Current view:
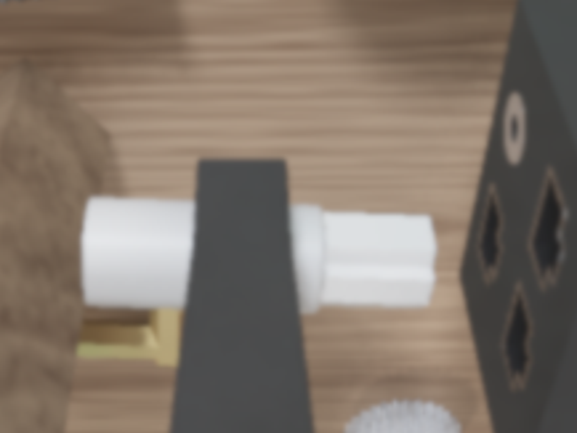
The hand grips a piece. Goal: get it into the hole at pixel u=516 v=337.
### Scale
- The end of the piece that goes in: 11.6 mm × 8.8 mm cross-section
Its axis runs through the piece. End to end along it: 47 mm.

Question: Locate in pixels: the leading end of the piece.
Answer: [426, 263]
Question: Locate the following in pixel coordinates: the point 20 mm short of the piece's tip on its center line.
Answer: [283, 258]
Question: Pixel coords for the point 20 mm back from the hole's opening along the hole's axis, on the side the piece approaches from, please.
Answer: [362, 335]
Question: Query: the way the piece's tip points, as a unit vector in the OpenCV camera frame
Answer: [1.00, 0.04, 0.03]
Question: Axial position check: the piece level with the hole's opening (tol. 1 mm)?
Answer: no
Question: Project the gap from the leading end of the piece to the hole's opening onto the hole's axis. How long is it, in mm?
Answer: 9.9 mm
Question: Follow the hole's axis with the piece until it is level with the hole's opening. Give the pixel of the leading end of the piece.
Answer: [497, 263]
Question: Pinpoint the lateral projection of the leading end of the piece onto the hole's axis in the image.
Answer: [440, 336]
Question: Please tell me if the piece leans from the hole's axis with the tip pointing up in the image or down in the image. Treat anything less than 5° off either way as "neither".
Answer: neither
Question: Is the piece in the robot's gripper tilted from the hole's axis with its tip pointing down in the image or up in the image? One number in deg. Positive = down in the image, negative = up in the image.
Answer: 1
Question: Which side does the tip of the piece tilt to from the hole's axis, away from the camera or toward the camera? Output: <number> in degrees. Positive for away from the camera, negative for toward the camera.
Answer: 1
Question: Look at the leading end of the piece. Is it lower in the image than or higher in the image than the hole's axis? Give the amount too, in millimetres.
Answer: higher, 9.8 mm
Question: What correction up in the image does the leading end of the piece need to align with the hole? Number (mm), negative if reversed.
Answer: -9.8
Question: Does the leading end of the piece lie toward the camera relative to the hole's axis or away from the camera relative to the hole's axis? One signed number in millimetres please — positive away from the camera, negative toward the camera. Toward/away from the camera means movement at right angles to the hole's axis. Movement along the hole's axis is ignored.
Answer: 8.6
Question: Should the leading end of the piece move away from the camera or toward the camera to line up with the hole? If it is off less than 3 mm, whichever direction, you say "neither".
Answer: toward
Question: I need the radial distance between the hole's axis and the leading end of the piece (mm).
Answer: 13.0 mm
